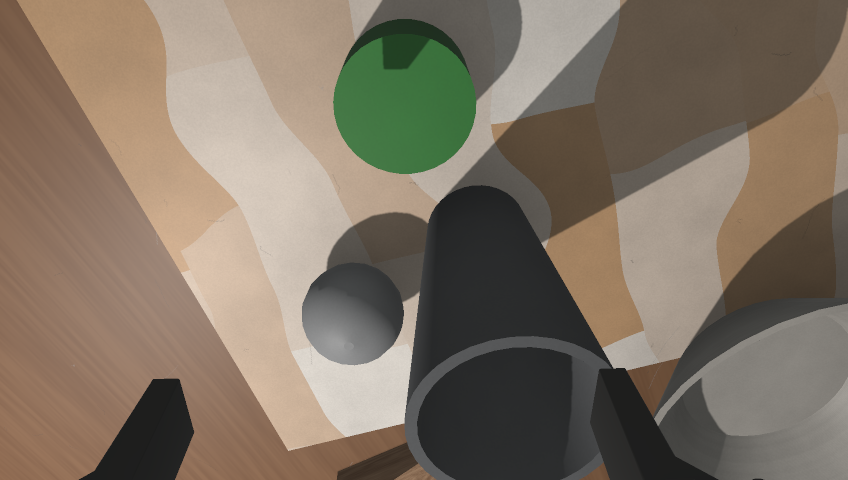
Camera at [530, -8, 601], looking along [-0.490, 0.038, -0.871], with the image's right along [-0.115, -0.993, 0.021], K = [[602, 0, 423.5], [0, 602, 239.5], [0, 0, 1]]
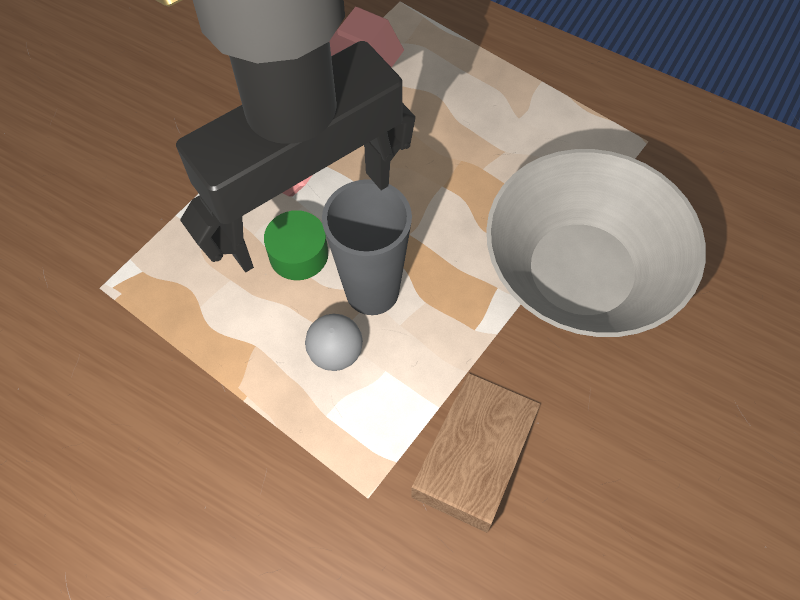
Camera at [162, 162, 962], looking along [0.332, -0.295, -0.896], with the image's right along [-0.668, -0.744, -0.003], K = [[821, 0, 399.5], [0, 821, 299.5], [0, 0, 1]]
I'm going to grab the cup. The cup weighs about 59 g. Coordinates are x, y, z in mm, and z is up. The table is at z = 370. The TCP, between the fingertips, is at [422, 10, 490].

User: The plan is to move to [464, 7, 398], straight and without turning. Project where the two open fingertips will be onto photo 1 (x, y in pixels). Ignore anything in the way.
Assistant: [243, 124] and [536, 119]

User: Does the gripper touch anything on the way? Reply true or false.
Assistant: true

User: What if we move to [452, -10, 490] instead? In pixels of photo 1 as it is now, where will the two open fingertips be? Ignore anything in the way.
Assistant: [234, 301] and [688, 291]

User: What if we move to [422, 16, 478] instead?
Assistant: [183, 377] and [563, 368]
